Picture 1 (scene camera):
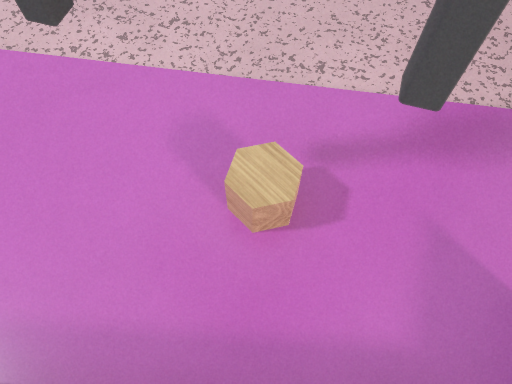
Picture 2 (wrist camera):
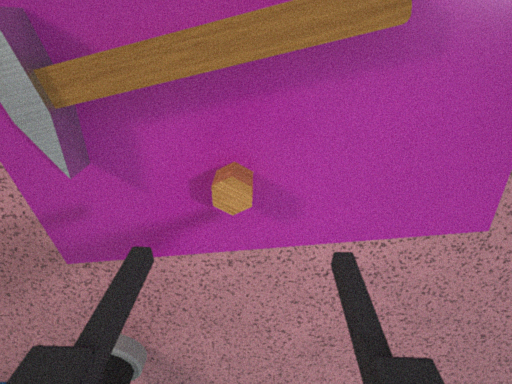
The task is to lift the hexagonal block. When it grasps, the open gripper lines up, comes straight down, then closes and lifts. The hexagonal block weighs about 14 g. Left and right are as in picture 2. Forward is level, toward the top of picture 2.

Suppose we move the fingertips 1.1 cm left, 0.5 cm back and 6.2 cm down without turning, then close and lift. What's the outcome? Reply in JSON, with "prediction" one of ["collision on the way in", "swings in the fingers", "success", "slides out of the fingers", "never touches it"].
{"prediction": "never touches it"}

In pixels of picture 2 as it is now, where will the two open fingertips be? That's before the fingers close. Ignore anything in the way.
(168, 201) and (300, 204)

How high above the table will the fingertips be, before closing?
3.5 cm

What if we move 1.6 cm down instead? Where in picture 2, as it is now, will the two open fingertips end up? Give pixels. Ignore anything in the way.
(162, 235) and (326, 239)

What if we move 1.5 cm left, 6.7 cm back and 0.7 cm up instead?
(147, 333) and (297, 338)
